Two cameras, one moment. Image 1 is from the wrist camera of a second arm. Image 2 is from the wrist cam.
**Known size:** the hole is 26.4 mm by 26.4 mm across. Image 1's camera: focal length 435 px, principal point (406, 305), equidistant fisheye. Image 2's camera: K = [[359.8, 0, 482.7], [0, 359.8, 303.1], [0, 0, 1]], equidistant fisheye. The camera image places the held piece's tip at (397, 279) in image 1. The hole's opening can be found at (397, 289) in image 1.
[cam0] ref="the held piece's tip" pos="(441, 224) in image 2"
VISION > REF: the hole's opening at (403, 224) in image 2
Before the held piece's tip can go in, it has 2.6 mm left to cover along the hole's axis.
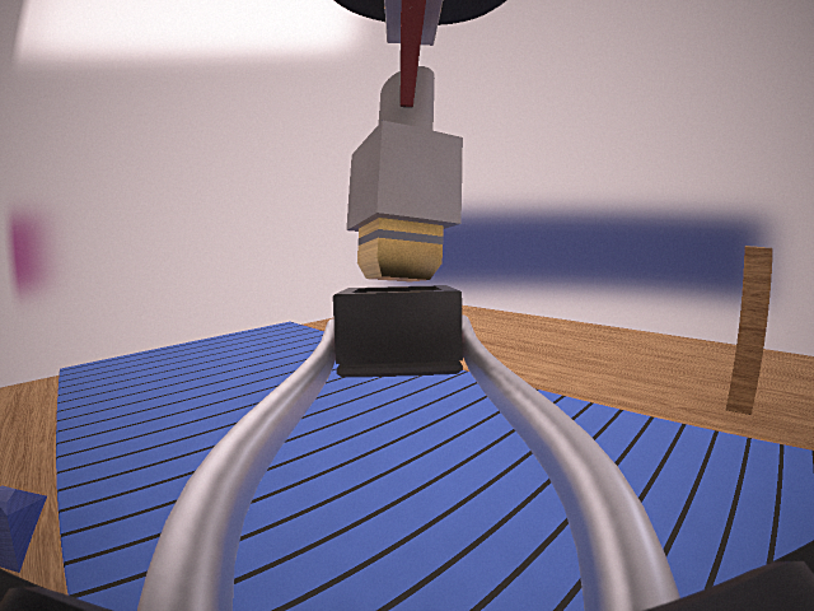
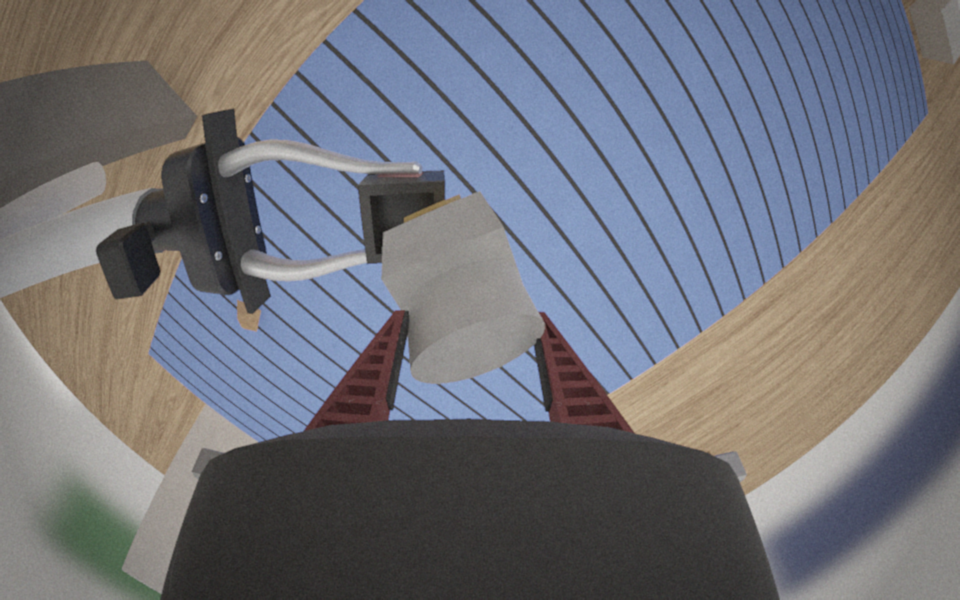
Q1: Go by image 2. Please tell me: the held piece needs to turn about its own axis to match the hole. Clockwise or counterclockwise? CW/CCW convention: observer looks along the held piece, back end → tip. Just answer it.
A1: clockwise

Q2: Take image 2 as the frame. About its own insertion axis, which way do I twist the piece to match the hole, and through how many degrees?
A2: Clockwise, through 21 degrees.

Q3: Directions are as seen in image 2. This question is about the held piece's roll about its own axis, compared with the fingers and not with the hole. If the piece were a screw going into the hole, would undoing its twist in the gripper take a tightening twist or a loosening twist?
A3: It would take a tightening twist of 21 degrees.

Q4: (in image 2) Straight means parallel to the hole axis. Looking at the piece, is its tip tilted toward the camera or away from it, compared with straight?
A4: toward

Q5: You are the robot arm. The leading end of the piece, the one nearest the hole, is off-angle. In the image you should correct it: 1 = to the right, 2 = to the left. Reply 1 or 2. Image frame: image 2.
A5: 1

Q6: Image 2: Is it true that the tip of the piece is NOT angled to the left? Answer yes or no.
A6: no
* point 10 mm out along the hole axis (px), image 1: (396, 257)
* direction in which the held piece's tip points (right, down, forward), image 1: [-0.04, 1.00, 0.00]
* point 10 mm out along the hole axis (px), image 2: (401, 232)
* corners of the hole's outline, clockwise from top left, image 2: (369, 195), (433, 192), (435, 251), (375, 254)
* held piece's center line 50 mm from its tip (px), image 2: (460, 292)
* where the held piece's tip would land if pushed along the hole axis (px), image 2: (440, 222)
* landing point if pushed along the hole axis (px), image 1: (397, 286)

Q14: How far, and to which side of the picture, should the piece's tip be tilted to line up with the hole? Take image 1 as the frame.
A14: 4° to the right

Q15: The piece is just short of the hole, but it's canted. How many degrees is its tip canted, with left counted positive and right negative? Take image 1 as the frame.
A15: +4°
